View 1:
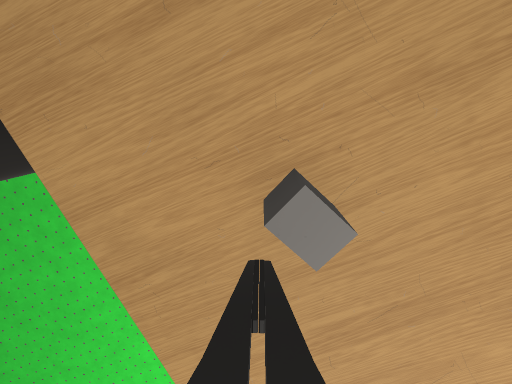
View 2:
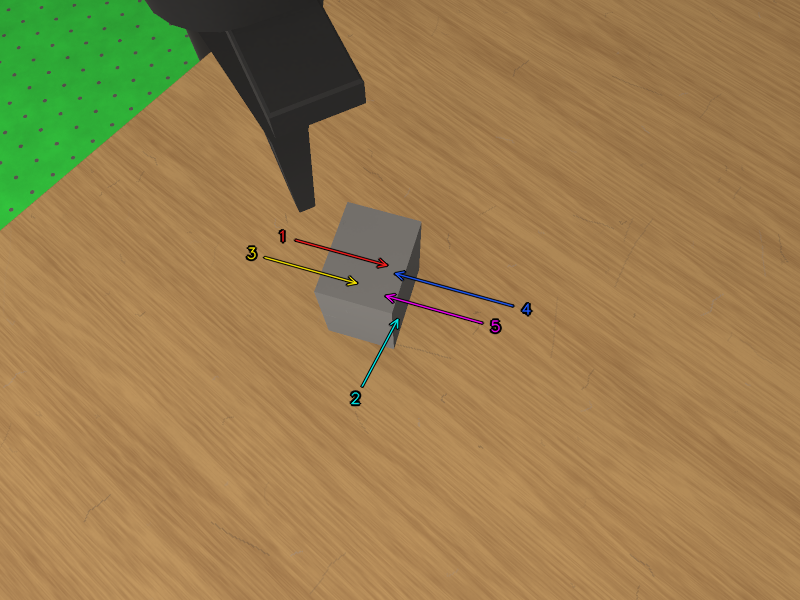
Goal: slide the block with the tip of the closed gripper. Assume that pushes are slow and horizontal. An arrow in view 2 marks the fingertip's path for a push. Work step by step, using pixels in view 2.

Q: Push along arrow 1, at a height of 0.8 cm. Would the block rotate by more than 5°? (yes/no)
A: Center of mass: (372, 279)
Path: (295, 240) to (386, 265)
Looking along the push, its line passes 1.3 cm left of the center of mass.
Pushing on the left turns it clockwise.
Answer: yes
